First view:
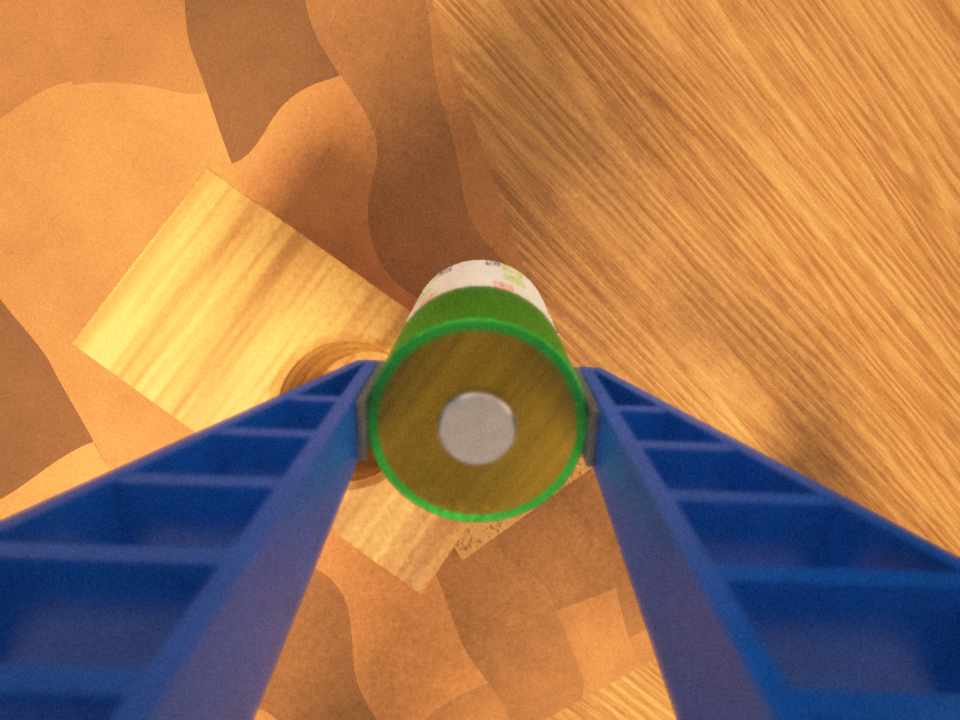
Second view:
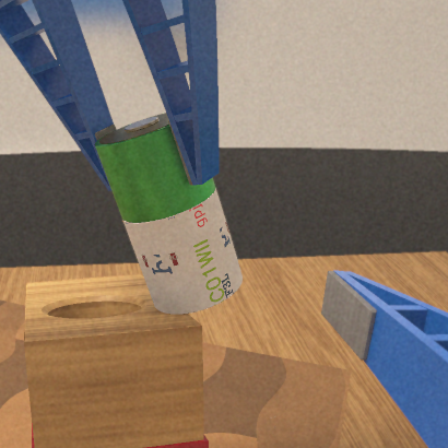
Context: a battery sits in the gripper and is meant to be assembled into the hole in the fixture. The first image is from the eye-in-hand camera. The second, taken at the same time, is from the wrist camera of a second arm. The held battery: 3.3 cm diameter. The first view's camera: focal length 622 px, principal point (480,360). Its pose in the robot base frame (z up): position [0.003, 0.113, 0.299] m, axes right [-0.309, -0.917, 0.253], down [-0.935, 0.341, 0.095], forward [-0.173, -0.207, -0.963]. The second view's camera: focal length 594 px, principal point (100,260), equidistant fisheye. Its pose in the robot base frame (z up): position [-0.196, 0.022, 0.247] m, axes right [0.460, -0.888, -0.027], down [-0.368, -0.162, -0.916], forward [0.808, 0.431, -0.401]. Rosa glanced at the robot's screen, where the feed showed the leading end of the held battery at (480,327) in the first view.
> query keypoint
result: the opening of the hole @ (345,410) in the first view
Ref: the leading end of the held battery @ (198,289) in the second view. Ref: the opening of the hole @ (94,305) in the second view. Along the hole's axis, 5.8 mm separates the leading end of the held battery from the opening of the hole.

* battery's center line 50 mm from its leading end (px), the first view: (477,400)
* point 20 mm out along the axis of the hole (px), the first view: (328,411)
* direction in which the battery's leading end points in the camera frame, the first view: [0.01, -0.29, 0.96]
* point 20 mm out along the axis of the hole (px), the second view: (90,252)
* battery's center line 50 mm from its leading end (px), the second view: (153,157)
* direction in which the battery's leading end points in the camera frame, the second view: [0.35, 0.88, 0.33]
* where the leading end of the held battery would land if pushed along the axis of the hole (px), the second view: (198,305)
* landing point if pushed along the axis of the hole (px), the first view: (479,330)
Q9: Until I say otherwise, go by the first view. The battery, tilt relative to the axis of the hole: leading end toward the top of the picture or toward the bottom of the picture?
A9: up
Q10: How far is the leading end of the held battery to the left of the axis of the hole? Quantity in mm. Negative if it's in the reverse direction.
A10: -33.2
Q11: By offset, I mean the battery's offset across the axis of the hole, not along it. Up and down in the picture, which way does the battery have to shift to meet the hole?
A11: Down
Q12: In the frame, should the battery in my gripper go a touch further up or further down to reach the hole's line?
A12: down
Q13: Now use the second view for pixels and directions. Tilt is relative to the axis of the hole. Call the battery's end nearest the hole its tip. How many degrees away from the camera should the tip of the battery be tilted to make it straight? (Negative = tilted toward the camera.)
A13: -14°
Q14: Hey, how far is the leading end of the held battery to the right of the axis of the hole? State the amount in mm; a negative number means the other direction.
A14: 37.8
